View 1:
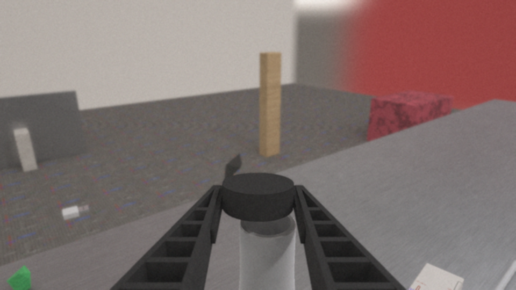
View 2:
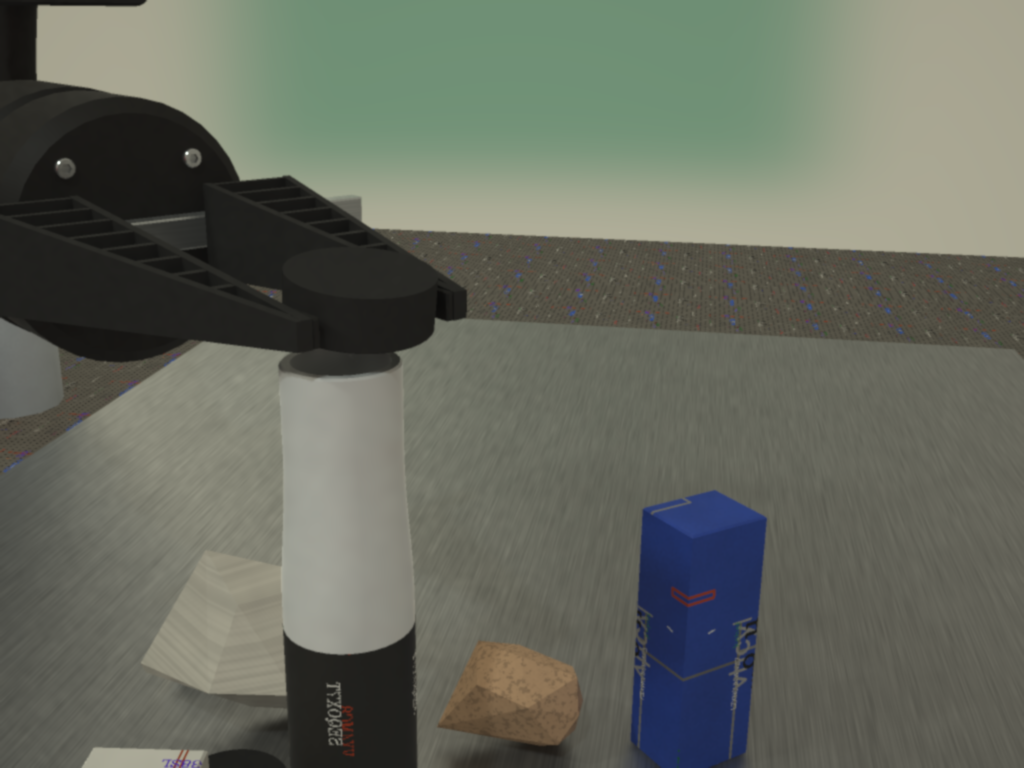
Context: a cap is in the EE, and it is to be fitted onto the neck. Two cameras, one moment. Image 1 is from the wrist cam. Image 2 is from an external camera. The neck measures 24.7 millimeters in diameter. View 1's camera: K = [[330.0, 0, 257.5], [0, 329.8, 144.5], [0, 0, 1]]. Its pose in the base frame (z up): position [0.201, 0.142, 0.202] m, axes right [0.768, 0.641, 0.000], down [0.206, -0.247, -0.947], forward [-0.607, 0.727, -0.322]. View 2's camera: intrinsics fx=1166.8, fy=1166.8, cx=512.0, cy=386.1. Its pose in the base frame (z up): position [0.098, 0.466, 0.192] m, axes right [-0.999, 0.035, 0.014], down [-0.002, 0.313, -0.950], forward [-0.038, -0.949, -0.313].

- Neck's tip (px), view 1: [267, 221]
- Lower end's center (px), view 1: [257, 207]
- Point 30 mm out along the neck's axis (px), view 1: [268, 157]
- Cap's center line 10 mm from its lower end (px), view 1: [258, 185]
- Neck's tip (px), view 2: [340, 360]
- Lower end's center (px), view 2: [358, 324]
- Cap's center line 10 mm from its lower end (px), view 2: [360, 277]
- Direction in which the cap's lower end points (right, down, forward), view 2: [-0.10, 0.91, 0.41]
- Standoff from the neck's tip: 6.8 mm
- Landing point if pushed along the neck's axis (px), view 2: [359, 357]
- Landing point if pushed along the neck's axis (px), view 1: [257, 221]
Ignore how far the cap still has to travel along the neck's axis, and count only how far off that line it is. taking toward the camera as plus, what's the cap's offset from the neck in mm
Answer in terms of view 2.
-2.0 mm
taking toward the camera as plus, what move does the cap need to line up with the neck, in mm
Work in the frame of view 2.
+2.0 mm
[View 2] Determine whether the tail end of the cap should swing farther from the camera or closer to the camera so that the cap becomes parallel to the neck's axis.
Farther
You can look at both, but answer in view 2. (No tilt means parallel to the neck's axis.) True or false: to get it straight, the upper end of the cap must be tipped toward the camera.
False
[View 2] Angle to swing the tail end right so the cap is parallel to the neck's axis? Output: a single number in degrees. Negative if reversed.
-4
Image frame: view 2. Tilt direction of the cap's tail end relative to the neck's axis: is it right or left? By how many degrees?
4° right
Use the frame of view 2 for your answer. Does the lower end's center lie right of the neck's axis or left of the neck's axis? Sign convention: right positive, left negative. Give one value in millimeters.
3.8
